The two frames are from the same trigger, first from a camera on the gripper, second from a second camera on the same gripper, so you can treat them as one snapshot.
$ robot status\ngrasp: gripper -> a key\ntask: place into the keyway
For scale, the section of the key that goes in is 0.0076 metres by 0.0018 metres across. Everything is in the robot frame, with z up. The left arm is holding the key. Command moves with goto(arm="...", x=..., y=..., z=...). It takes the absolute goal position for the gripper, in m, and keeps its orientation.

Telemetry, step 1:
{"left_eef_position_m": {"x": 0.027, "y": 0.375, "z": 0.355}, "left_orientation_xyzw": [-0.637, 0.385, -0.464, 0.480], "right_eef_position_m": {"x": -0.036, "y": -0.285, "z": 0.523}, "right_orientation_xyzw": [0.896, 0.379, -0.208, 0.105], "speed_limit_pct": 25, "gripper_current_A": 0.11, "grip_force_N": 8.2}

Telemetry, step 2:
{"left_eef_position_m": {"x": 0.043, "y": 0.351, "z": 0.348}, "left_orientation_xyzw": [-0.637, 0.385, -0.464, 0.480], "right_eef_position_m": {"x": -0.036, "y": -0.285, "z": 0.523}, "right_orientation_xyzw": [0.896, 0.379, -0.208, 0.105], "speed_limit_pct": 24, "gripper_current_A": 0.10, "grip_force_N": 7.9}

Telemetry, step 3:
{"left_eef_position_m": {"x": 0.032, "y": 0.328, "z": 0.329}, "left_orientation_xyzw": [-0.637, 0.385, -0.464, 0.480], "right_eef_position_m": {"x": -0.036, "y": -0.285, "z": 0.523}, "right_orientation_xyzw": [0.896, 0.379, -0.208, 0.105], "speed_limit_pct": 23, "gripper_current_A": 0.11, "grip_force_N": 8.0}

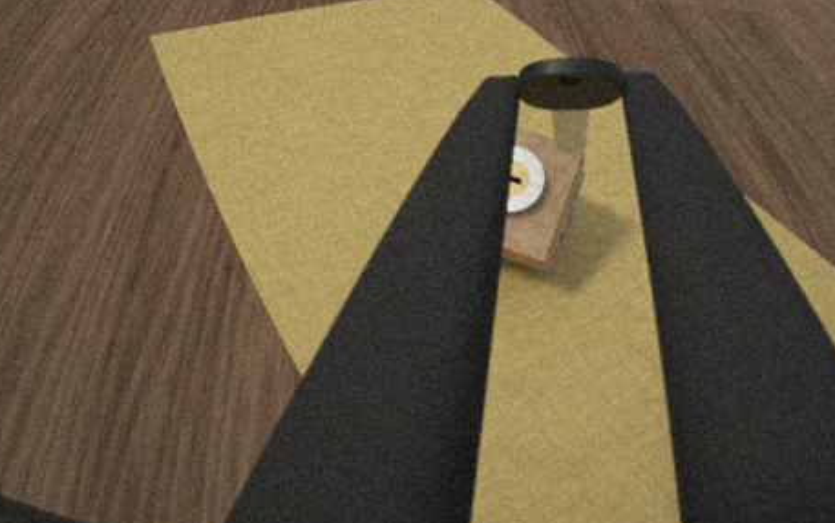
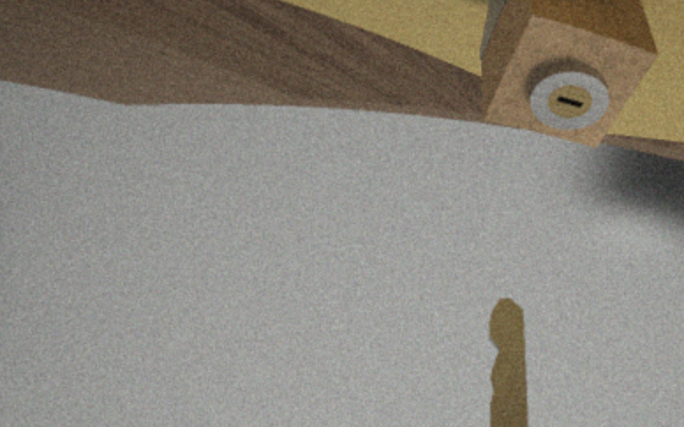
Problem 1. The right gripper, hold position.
goto(arm="right", x=-0.036, y=-0.285, z=0.523)
